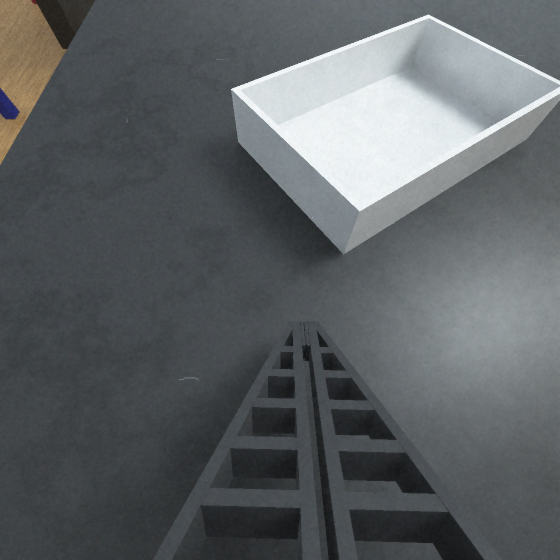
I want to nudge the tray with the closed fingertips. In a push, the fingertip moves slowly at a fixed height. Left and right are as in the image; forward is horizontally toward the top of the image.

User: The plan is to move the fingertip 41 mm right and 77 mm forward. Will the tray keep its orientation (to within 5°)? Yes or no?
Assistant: Yes
